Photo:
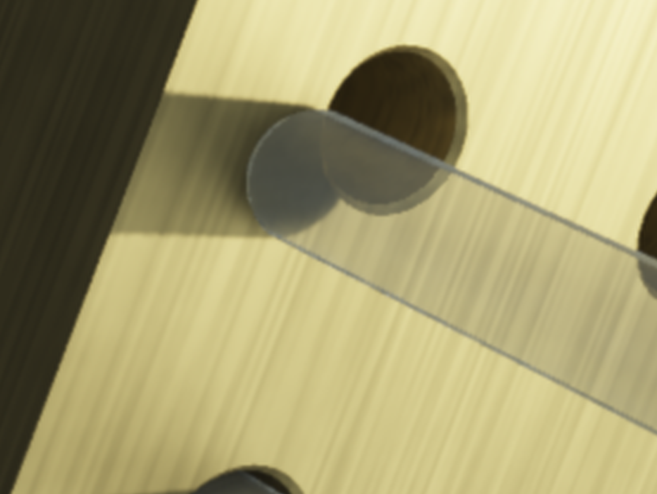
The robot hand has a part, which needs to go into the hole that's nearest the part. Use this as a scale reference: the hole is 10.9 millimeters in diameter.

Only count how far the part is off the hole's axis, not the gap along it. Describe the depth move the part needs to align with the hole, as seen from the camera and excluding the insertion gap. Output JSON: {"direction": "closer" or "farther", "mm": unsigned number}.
{"direction": "farther", "mm": 6}
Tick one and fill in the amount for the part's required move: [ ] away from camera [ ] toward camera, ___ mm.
Away from camera, 6 mm
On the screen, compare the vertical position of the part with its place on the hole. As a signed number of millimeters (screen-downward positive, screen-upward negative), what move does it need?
-5 mm
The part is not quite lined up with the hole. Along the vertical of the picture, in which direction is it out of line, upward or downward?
Downward
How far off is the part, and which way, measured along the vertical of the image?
5 mm toward the bottom
